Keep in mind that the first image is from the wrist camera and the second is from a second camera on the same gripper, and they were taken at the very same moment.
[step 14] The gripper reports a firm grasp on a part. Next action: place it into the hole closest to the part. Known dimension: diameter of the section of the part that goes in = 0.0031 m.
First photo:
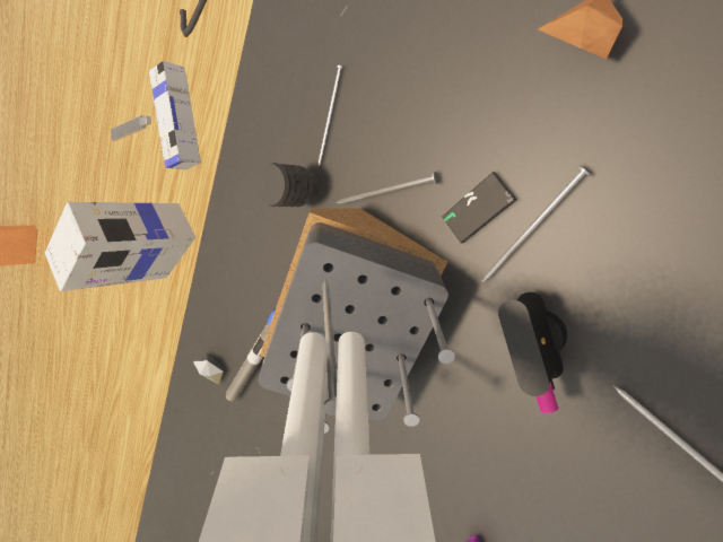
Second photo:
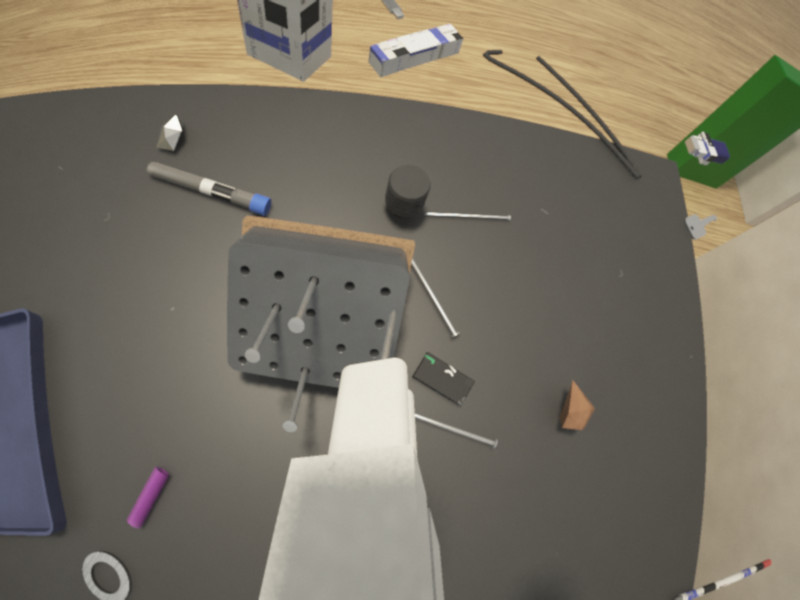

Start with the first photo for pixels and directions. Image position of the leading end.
(325, 279)

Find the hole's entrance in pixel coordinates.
(328, 268)

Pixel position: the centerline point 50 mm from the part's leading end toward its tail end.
(330, 356)

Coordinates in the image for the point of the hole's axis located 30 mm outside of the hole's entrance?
(325, 295)

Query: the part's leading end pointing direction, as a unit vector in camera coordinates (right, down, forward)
[-0.09, -0.52, 0.85]

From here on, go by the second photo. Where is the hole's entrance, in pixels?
(385, 292)

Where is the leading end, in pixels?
(394, 310)

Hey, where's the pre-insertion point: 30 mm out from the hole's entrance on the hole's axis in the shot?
(384, 318)

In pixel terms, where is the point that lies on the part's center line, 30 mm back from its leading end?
(386, 349)

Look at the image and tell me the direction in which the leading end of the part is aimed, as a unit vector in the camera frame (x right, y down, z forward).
[0.09, -0.51, 0.86]

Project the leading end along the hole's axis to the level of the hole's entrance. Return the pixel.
(393, 290)

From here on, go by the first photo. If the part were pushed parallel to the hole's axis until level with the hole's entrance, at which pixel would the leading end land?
(328, 260)

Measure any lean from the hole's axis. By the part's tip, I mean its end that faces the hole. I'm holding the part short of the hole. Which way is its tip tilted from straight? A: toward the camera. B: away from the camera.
A

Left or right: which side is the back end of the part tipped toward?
Right

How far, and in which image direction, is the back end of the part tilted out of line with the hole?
6° to the right

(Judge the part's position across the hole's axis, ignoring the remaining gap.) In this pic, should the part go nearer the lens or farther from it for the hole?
Farther

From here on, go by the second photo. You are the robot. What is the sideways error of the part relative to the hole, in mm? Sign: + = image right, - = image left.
+4.2 mm
